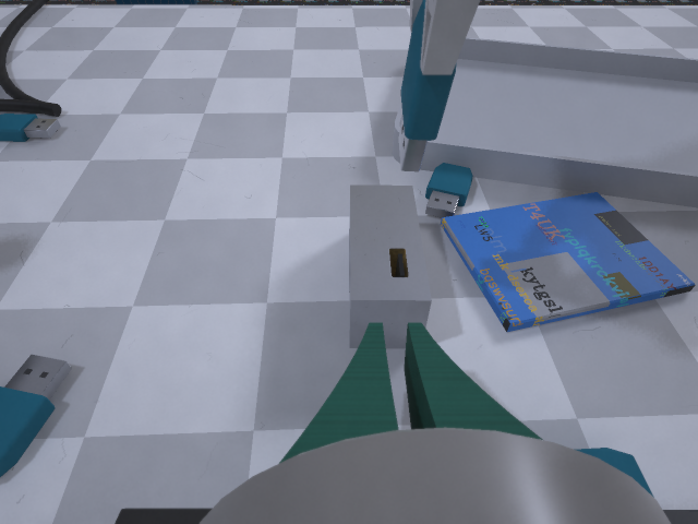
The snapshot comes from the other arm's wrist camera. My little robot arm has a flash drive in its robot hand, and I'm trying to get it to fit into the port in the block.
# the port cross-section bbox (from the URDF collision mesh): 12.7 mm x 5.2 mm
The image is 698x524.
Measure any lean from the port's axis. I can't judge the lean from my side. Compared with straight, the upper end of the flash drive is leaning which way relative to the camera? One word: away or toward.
toward
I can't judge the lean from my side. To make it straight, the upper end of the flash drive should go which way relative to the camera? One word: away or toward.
away
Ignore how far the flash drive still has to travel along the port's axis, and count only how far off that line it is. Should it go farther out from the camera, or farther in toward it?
Farther out from the camera, 1.1 mm.
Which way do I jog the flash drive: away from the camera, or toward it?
away
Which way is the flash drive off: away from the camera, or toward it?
toward
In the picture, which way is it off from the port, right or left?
left
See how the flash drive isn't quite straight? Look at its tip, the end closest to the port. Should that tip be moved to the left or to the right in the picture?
Right
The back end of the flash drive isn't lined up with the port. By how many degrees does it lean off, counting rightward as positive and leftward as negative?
+5°
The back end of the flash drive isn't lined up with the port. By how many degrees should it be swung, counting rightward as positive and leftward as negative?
-5°
